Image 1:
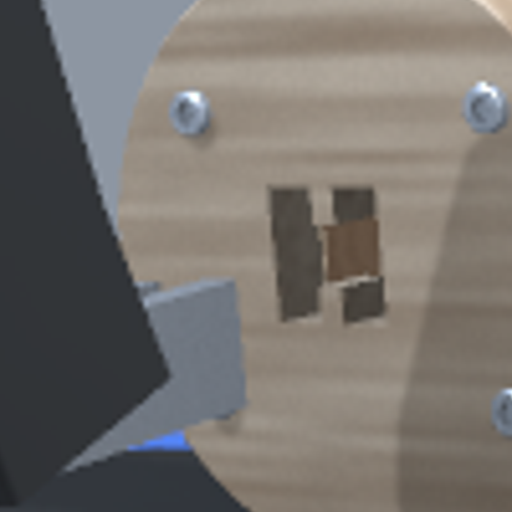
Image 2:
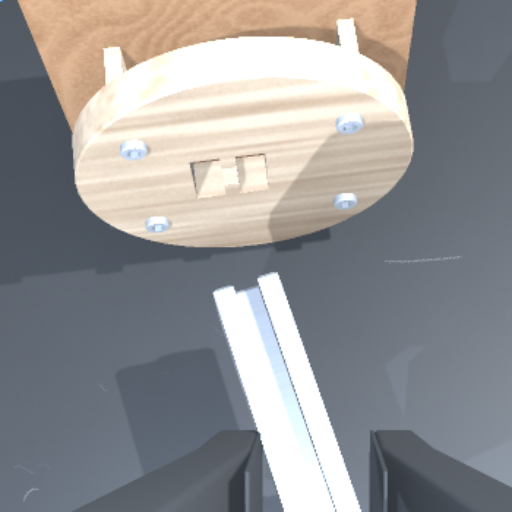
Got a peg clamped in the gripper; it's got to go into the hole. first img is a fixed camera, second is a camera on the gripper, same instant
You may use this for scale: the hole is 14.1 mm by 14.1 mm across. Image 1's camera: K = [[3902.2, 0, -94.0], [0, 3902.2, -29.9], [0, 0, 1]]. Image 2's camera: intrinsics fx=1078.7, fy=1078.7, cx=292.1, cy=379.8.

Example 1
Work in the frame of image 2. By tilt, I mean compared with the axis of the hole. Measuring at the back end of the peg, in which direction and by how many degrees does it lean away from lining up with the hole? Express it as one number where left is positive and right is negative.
-10.8°
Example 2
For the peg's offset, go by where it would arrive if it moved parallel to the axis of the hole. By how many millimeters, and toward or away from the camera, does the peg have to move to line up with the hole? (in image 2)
5 mm toward the camera.
